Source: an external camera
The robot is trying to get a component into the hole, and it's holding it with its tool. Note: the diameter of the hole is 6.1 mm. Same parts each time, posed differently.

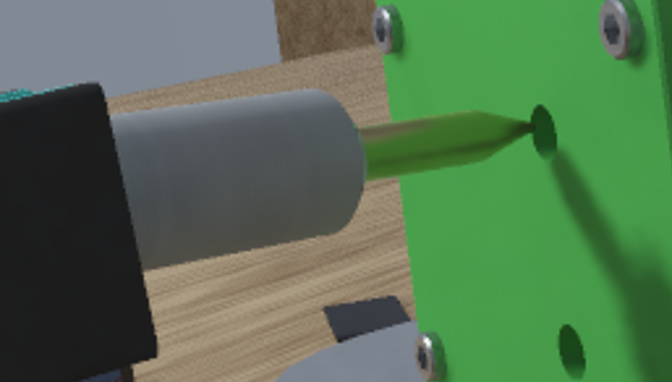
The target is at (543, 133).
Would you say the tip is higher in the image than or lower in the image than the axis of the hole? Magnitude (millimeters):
Higher, 1 mm
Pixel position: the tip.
(533, 126)
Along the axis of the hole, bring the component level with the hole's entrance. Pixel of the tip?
(535, 126)
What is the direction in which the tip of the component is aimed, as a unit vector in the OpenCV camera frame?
[0.70, -0.05, 0.71]

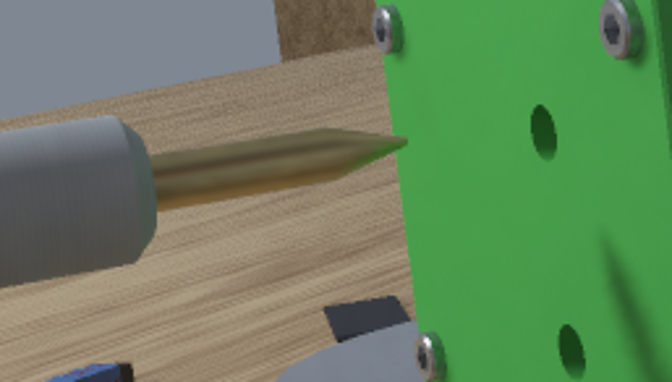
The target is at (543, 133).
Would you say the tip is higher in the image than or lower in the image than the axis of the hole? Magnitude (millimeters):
Higher, 2 mm
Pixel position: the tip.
(406, 141)
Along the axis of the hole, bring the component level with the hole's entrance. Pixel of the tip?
(555, 114)
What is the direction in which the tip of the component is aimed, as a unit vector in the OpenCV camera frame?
[0.90, -0.11, 0.43]

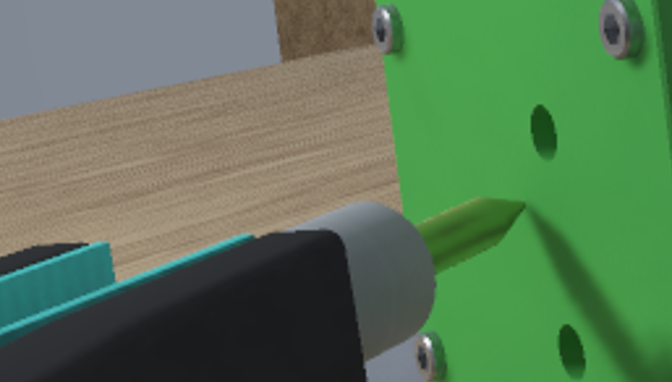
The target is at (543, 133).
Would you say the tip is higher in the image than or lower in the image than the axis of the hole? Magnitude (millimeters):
Lower, 7 mm
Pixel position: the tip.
(522, 204)
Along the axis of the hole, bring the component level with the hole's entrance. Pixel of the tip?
(526, 204)
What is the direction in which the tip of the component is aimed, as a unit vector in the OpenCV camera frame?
[0.47, -0.11, 0.88]

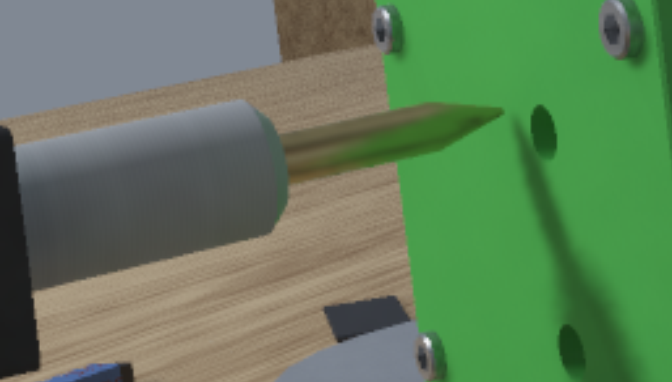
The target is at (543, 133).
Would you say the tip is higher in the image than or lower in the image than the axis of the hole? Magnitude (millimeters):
Higher, 3 mm
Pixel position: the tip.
(502, 111)
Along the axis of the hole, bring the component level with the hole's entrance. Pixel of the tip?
(510, 109)
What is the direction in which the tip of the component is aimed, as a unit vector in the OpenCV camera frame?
[0.87, -0.16, 0.46]

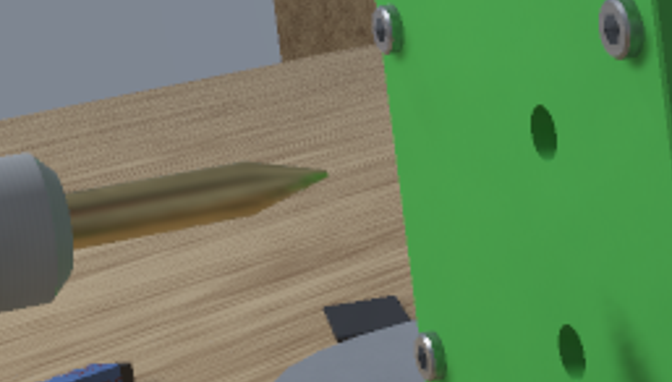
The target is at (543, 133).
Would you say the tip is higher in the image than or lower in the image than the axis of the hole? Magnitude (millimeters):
0 mm
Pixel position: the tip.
(326, 173)
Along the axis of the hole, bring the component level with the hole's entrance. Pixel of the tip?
(543, 133)
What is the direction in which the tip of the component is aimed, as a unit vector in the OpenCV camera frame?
[0.88, -0.12, 0.46]

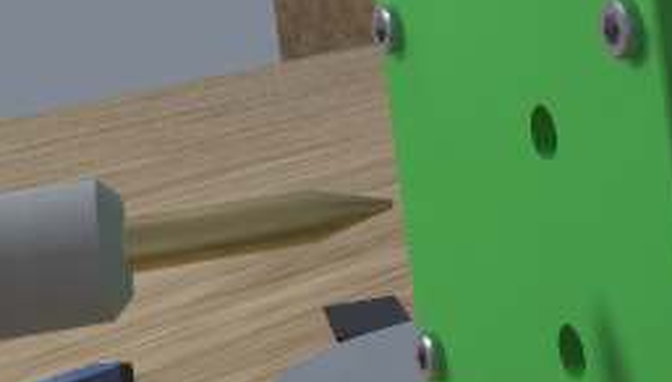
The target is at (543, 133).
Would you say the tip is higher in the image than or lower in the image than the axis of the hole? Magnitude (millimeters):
Lower, 4 mm
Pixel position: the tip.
(393, 203)
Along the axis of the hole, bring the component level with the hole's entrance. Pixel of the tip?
(551, 172)
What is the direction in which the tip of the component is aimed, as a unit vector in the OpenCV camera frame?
[0.97, -0.13, 0.18]
